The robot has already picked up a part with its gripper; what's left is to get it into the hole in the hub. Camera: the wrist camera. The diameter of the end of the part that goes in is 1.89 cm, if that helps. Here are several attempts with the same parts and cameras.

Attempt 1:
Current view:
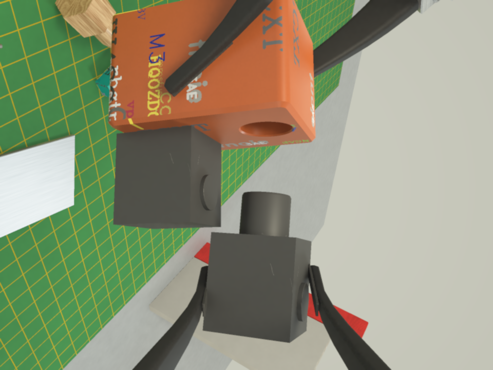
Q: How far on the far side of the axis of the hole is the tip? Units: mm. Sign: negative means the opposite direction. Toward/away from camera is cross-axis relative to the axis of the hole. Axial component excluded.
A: 9
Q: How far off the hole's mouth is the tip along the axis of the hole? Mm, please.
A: 23 mm

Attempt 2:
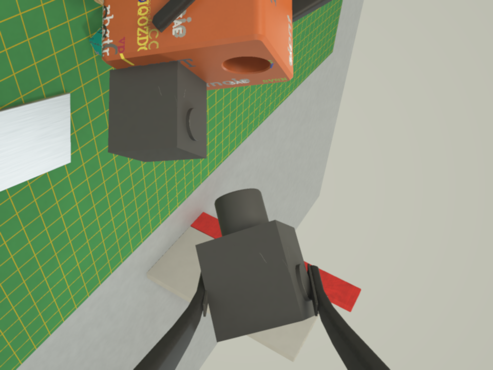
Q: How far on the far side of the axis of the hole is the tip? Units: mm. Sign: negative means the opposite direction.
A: -2
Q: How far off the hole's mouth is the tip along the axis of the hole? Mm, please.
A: 53 mm

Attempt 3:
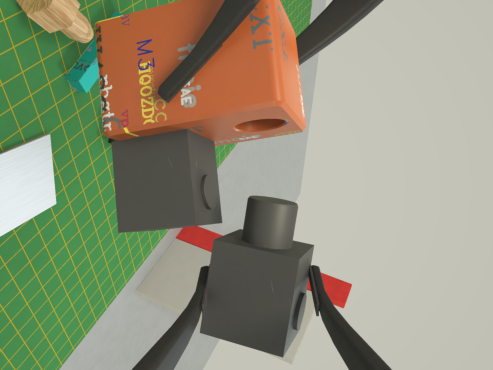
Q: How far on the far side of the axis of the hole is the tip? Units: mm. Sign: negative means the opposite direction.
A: -1
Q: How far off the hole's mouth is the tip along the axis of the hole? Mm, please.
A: 29 mm

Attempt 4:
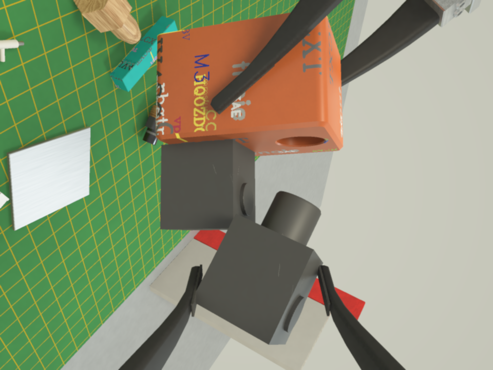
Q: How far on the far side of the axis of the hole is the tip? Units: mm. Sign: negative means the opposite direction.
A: -5
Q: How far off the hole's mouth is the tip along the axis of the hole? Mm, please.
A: 25 mm

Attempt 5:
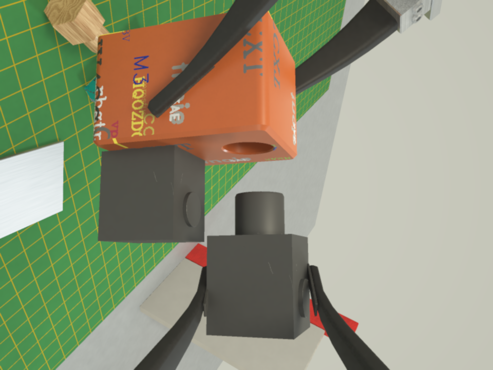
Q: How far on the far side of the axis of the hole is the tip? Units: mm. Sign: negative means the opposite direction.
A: 4
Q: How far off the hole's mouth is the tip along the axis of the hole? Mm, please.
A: 17 mm

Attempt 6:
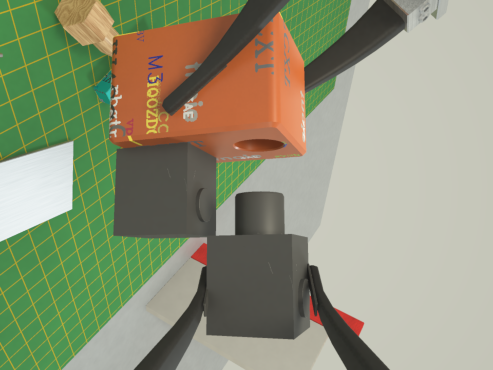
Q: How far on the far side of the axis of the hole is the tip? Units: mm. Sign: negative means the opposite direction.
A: 0
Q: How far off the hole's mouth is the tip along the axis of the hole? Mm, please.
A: 19 mm

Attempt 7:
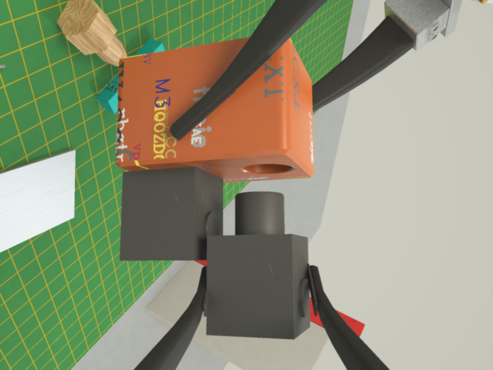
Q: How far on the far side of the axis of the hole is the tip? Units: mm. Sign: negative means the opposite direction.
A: 1
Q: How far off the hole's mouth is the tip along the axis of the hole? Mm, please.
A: 10 mm

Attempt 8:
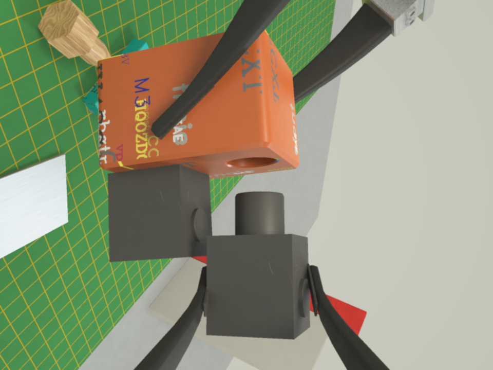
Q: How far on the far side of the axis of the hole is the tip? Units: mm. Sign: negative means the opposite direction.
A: 1
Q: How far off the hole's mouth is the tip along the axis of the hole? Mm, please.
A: 13 mm
